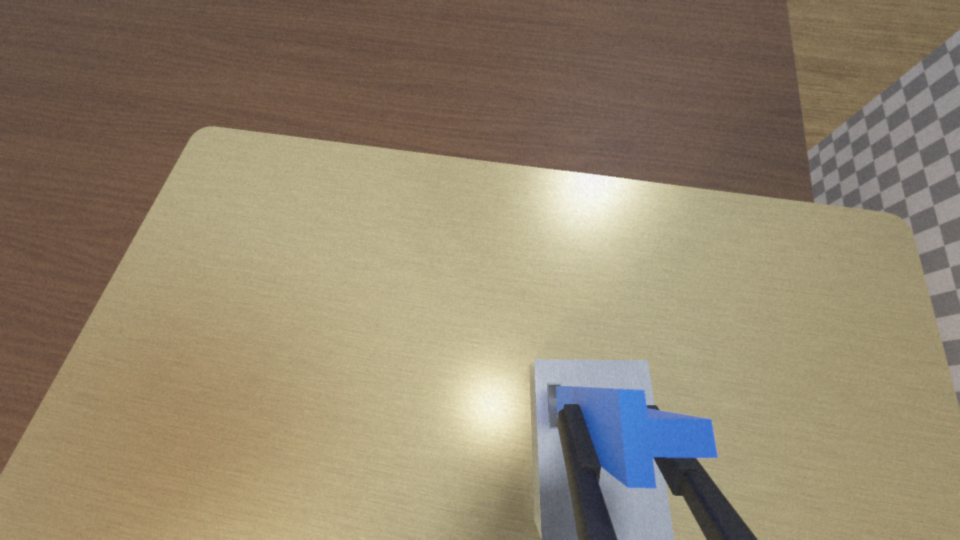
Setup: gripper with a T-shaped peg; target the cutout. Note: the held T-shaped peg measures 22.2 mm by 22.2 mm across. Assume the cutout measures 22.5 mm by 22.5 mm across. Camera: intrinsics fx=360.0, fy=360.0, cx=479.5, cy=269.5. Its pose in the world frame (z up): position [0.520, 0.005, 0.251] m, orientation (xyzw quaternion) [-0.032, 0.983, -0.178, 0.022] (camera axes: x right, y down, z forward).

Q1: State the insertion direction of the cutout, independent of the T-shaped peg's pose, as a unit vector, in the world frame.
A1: [0.00, 0.00, -1.00]
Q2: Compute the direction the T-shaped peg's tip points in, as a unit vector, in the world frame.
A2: [0.00, -0.06, -1.00]
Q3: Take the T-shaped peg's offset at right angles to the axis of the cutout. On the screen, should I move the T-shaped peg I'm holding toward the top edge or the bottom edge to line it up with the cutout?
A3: top
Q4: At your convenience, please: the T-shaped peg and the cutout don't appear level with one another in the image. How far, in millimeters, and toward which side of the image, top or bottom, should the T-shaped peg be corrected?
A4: Toward the top, 1.9 mm
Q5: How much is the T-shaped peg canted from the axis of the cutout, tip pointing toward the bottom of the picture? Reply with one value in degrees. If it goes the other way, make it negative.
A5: -3
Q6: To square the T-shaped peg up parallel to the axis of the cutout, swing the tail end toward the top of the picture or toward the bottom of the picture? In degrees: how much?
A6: 3° up
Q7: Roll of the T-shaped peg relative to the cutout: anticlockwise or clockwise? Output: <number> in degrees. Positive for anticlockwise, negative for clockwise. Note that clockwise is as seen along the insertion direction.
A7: 0
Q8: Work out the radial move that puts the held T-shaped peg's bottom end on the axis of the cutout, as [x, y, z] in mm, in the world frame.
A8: [0.1, -1.9, 0.0]
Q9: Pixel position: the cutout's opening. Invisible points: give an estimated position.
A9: (569, 405)
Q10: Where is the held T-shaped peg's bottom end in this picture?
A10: (579, 409)
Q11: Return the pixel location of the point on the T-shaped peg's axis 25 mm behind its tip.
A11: (592, 413)
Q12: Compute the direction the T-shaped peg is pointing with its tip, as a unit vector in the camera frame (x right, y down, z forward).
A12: [0.04, 0.30, 0.95]
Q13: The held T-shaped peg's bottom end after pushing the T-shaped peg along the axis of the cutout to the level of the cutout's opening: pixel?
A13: (569, 409)
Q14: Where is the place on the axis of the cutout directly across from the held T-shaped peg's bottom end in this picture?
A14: (579, 405)
